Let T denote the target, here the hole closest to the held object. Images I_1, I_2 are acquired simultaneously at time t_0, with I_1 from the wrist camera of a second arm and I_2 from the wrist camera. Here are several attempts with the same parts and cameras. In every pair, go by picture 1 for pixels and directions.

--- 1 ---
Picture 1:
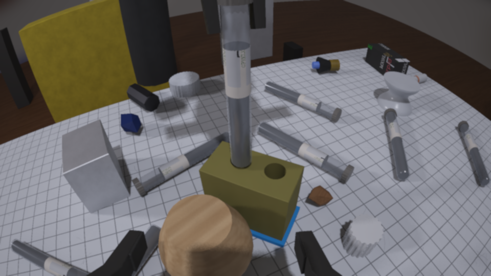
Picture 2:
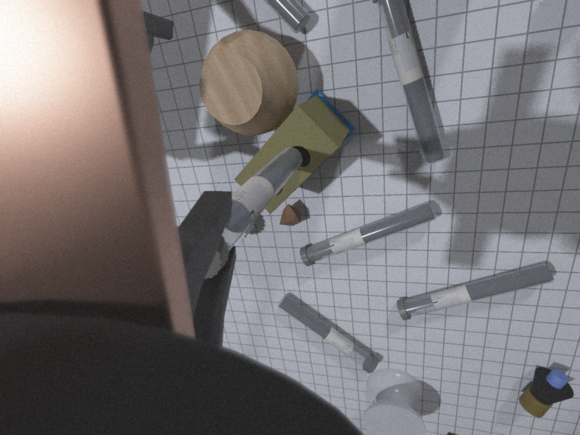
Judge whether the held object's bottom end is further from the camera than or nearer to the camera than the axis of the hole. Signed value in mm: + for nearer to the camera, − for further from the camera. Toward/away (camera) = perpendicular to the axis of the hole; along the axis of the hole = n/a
3
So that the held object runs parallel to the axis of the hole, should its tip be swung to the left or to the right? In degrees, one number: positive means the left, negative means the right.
0.0
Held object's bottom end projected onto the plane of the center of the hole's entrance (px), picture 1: (241, 163)
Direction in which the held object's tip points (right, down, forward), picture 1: [0.02, 0.76, 0.65]

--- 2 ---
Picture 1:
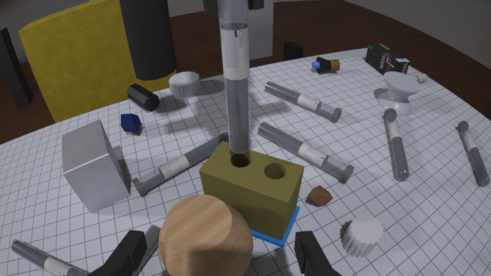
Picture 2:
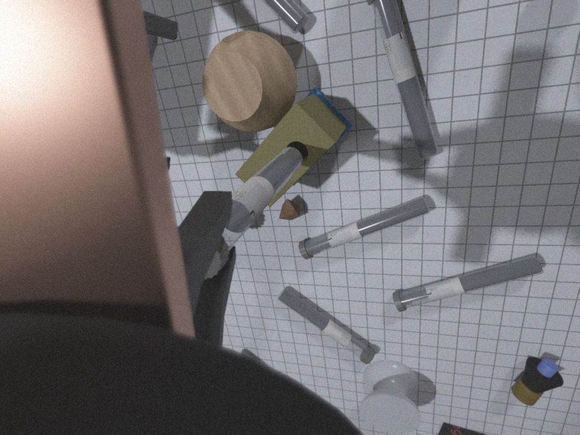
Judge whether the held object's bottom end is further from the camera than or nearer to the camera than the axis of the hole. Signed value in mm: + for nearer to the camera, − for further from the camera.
0
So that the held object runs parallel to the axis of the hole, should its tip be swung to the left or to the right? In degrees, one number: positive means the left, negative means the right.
0.0
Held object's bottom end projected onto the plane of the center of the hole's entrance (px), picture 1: (240, 159)
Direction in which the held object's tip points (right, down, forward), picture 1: [0.02, 0.76, 0.65]

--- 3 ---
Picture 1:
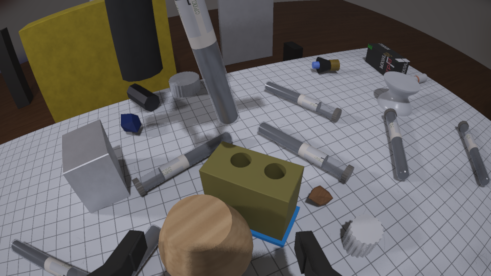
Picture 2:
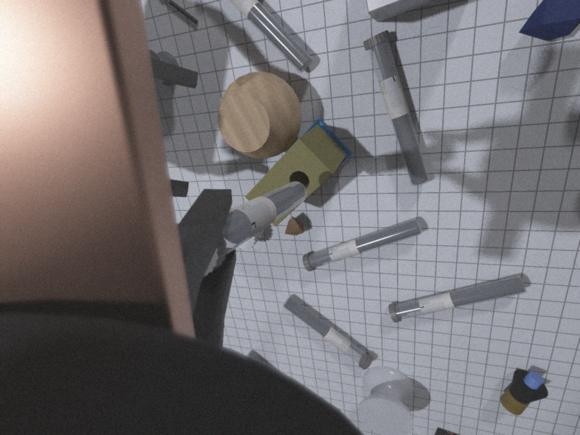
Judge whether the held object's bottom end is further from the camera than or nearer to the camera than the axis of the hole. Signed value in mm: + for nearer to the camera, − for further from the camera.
-6
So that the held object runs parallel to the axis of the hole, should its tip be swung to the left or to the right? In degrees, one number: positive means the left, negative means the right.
11.4
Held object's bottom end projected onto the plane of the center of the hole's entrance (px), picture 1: (232, 153)
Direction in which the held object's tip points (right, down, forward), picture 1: [0.22, 0.70, 0.68]

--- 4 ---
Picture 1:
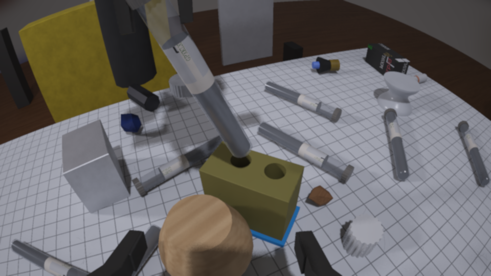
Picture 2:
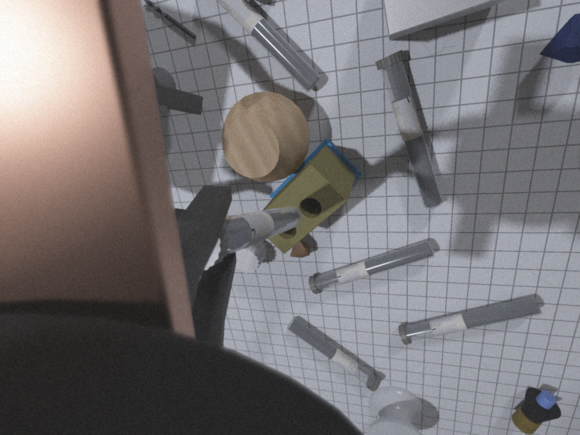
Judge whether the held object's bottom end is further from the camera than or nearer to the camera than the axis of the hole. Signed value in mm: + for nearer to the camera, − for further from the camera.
8
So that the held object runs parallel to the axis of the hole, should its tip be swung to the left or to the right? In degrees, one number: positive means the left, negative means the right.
20.3
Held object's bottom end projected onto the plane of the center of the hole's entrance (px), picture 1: (243, 168)
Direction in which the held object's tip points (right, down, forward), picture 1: [0.36, 0.62, 0.69]

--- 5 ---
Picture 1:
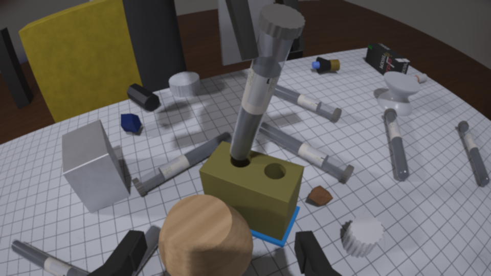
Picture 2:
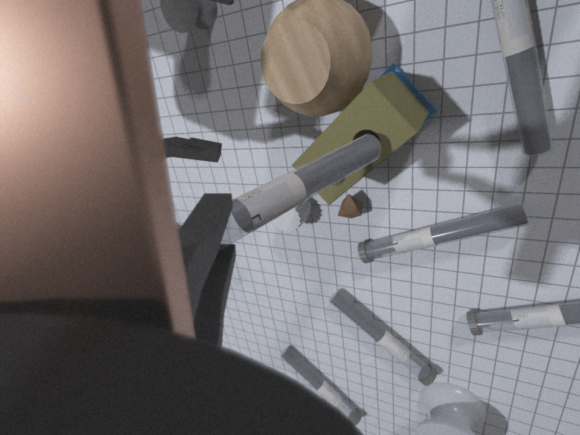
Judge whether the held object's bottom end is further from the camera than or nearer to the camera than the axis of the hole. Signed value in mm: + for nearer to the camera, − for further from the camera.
-3
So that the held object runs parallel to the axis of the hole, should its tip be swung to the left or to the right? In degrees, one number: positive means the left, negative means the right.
-10.0
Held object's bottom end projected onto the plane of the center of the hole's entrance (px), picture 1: (239, 156)
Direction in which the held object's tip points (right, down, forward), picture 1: [-0.17, 0.51, 0.84]

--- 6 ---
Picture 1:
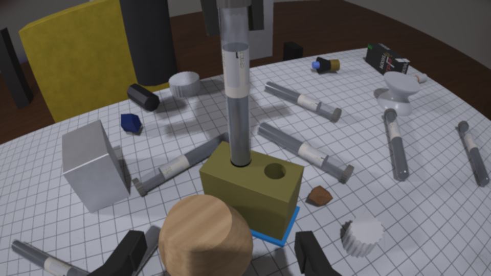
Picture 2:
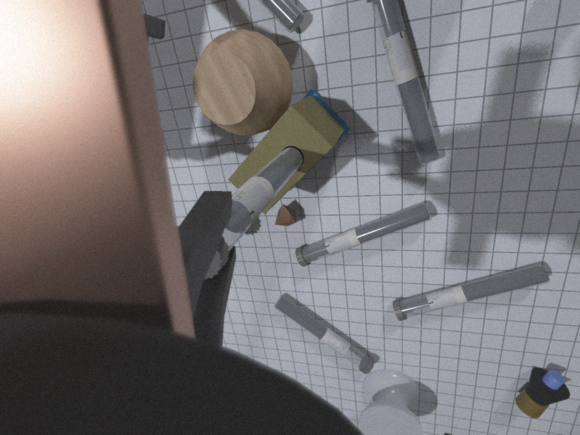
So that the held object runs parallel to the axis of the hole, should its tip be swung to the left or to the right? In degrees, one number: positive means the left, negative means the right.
0.1
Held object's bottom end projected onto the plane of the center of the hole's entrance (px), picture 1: (241, 159)
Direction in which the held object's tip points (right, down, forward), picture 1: [0.03, 0.76, 0.65]
